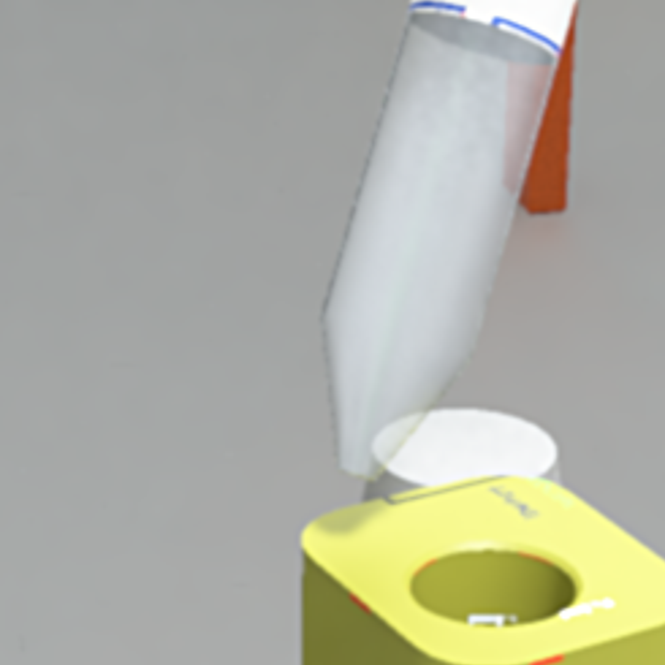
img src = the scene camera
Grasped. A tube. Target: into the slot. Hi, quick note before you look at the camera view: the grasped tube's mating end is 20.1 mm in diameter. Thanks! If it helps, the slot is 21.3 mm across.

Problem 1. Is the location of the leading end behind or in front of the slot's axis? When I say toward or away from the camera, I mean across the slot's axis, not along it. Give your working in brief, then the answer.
Leading end at [355, 474], slot at [493, 582]
Gap along the axis ≈ 10.2 mm
Pushed straight in, it lands at [354, 545]
Its miss has a component of 32.9 px away from the viewer
Scale that way ≈ 3.7 px/mm
Offset = 32.9 / 3.7 = 8.9 mm
Answer: Behind
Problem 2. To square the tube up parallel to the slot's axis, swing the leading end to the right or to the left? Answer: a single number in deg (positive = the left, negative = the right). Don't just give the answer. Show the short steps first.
Leading end at [355, 474]
50 mm back along its center line: [464, 102]
If it were straight, that would be at [362, 102]
The difference has a component of 100.3 px to the right
At about 8.08 px/mm, that's 100.3 / 8.08 = 12.4 mm
Its rear end leans asin(12.4 / 50) = 14° that way, so its leading end points to the left
Answer: -14
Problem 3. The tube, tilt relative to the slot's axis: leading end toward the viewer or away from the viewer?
Toward
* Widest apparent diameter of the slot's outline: 167 px
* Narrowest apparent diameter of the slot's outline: 79 px
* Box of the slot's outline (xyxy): [410, 543, 577, 623]
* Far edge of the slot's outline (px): [492, 543]
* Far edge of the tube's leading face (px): [353, 475]
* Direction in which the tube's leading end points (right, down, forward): [-0.27, 0.96, -0.08]
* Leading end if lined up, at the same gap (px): [496, 510]
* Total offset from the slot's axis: 19.9 mm
